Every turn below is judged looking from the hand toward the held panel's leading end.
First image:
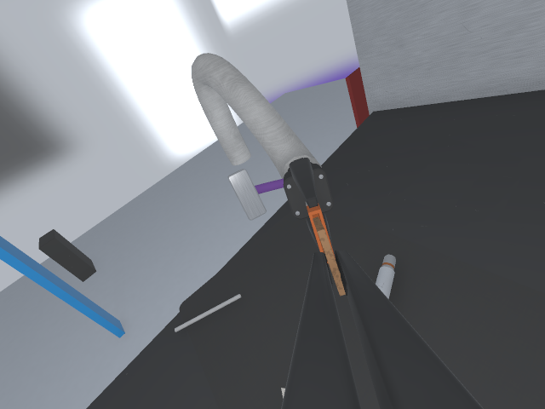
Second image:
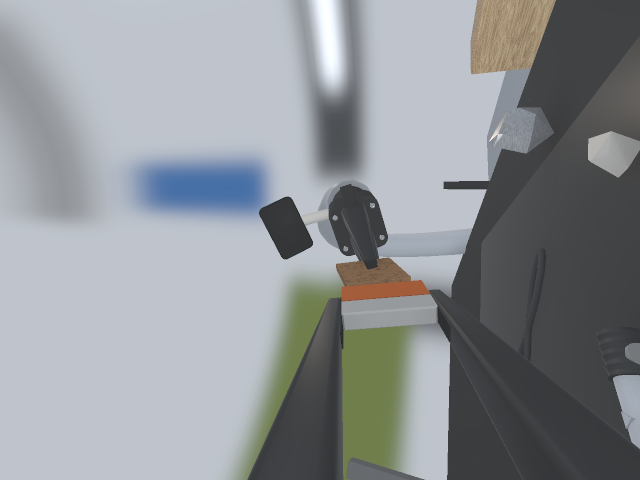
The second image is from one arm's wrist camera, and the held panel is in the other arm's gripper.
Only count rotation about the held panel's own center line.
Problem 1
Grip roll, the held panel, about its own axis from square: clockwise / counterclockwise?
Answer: counterclockwise
